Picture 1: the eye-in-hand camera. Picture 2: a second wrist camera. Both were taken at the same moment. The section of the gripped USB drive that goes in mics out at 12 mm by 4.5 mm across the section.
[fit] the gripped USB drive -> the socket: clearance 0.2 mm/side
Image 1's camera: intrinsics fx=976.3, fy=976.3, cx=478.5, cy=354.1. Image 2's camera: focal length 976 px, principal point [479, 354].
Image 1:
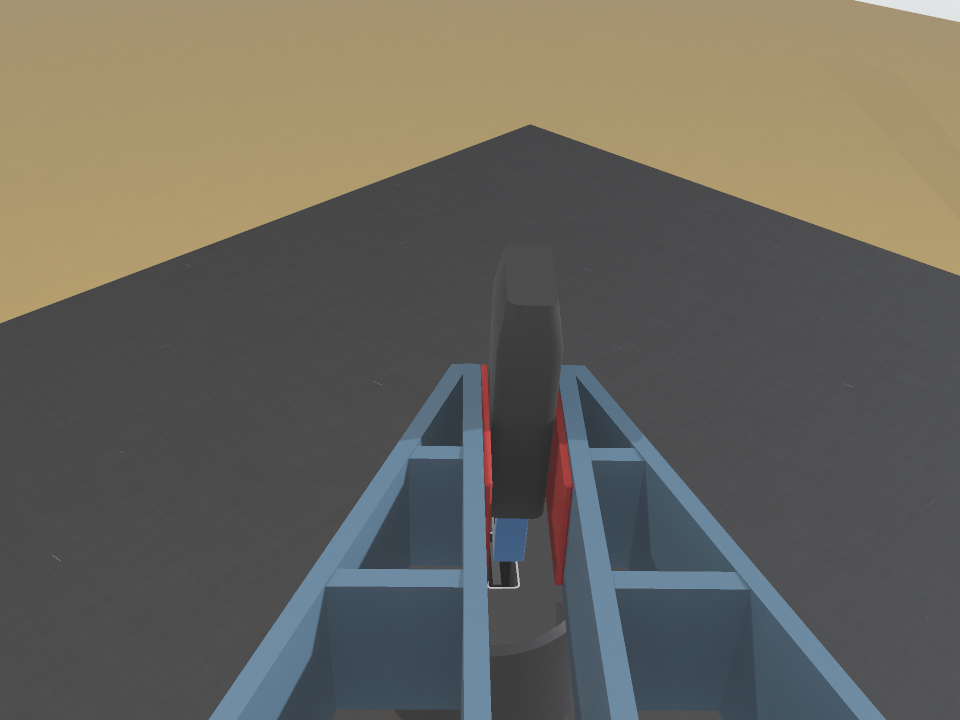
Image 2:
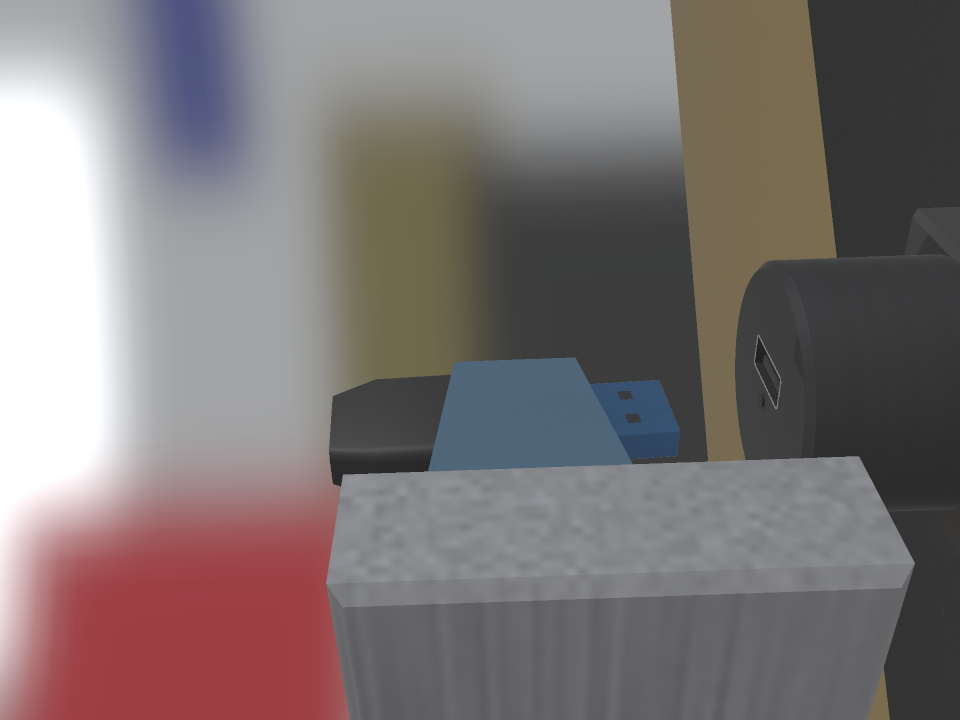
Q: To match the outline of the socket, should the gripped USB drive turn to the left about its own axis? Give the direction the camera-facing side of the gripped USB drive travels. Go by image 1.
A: No

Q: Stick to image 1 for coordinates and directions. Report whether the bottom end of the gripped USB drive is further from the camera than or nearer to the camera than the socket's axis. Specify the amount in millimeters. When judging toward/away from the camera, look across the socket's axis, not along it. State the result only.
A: Nearer, 10.0 mm

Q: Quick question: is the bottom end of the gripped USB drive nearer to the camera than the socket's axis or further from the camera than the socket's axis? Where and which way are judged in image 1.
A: Nearer

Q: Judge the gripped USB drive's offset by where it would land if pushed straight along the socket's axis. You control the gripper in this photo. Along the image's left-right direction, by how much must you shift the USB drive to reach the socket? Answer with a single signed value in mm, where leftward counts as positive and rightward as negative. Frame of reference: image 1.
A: +0.7 mm

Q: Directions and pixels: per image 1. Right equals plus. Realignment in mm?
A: -0.7 mm

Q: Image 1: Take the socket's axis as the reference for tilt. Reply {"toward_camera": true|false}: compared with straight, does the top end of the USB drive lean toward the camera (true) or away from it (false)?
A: {"toward_camera": true}

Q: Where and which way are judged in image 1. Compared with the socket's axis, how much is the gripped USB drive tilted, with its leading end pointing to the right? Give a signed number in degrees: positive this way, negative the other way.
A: -1
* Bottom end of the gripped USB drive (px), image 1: [507, 531]
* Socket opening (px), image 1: [500, 559]
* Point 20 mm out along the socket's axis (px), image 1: [505, 468]
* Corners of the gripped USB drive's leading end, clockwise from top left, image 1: [491, 501], [520, 502], [523, 562], [493, 562]
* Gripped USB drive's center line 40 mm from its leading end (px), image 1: [526, 315]
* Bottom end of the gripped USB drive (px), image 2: [668, 416]
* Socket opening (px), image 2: [767, 371]
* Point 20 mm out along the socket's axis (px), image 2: [631, 376]
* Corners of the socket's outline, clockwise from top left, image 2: [758, 335], [780, 380], [776, 408], [754, 362]
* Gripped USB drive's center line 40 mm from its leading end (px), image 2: [379, 435]
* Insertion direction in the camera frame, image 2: [1.00, -0.04, -0.01]
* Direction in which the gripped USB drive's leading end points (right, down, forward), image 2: [1.00, -0.06, 0.06]
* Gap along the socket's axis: 16.2 mm
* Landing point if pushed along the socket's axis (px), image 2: [786, 412]
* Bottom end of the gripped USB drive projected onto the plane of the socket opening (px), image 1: [502, 605]

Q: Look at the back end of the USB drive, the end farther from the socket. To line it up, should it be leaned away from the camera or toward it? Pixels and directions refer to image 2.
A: Away

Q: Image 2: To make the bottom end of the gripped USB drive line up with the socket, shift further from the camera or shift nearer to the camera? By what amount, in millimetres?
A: Further, 8.0 mm

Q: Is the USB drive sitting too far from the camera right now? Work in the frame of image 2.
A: No
